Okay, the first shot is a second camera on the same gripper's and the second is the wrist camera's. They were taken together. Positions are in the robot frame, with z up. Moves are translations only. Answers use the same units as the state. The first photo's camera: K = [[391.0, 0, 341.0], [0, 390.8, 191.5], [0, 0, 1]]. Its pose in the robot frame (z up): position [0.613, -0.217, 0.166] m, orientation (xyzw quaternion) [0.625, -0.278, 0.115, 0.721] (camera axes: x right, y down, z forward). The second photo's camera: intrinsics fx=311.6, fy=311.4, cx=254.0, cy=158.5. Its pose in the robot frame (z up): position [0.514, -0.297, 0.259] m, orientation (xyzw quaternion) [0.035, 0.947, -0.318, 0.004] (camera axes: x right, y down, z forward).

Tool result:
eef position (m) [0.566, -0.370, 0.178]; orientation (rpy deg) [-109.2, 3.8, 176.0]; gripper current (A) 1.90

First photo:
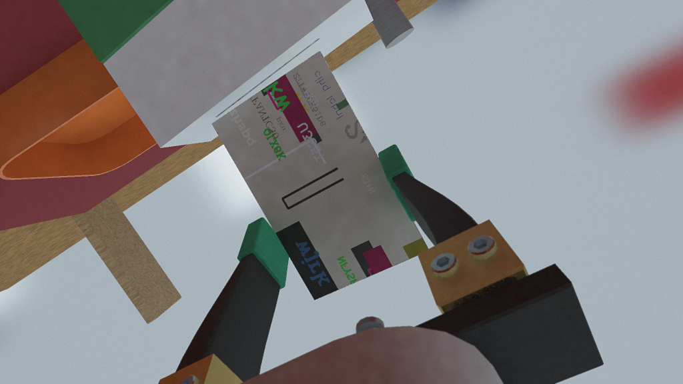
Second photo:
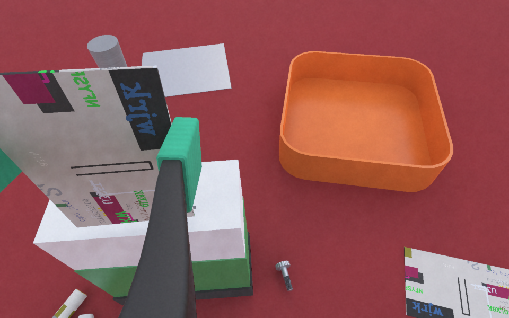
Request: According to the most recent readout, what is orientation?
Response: [-109.2, 3.8, 176.0]

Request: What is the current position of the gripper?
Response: [0.566, -0.370, 0.178]

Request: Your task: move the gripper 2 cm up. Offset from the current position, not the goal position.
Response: [0.000, 0.000, 0.020]

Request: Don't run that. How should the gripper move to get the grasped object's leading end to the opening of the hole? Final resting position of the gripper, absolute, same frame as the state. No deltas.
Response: [0.567, -0.378, 0.173]
